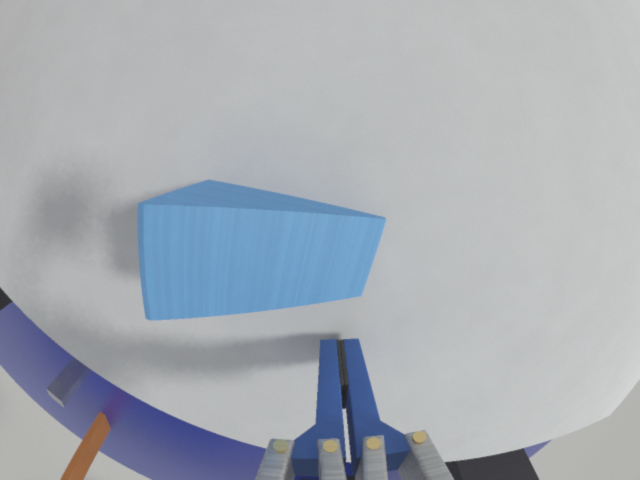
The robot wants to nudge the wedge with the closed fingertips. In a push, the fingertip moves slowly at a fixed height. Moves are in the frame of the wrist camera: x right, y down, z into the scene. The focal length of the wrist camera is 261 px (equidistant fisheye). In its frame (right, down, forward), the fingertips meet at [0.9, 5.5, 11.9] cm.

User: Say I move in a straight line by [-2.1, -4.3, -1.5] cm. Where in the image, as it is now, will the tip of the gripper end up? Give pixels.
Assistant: [290, 270]

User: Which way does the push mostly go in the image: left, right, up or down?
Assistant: up

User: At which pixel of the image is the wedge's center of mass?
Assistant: [252, 247]

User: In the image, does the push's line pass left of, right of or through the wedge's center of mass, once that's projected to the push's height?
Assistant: Right of it

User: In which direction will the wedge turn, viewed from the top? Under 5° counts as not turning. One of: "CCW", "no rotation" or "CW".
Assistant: CCW

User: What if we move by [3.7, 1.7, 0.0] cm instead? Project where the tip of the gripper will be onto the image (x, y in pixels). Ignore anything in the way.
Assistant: [407, 376]

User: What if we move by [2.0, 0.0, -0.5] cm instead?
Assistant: [380, 355]

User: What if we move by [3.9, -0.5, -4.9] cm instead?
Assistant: [462, 387]
